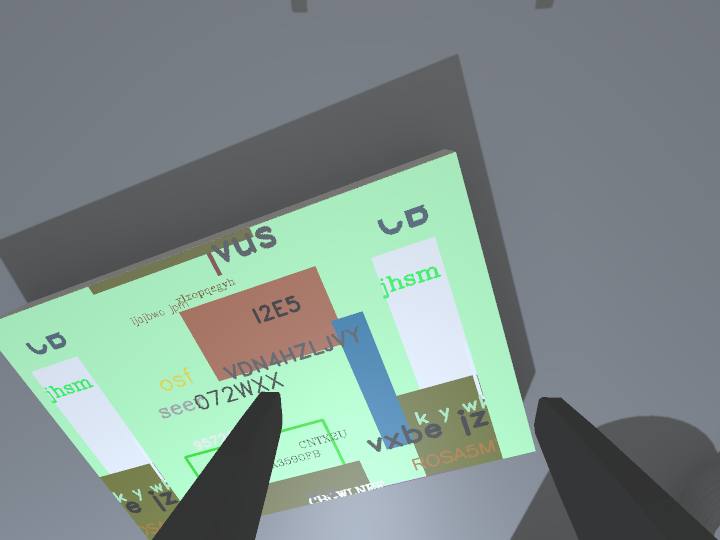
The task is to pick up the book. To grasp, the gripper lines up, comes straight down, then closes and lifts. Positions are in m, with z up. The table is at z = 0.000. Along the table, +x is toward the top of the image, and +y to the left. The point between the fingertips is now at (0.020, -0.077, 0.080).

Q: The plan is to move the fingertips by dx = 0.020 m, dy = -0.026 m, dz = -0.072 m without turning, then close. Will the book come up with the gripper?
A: No.

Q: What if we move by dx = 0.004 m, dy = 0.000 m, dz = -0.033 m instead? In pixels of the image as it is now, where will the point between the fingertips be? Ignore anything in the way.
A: (400, 337)

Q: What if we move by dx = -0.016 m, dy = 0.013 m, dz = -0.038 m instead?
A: (364, 373)

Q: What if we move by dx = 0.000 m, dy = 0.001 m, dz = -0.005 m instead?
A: (404, 398)

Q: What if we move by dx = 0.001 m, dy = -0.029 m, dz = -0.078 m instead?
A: (455, 294)

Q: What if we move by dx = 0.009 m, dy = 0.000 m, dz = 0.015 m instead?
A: (414, 423)

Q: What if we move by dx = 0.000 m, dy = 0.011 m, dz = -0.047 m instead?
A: (370, 327)

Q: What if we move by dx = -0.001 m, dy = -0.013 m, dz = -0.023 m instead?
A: (440, 367)

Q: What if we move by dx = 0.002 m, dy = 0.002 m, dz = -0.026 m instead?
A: (396, 352)
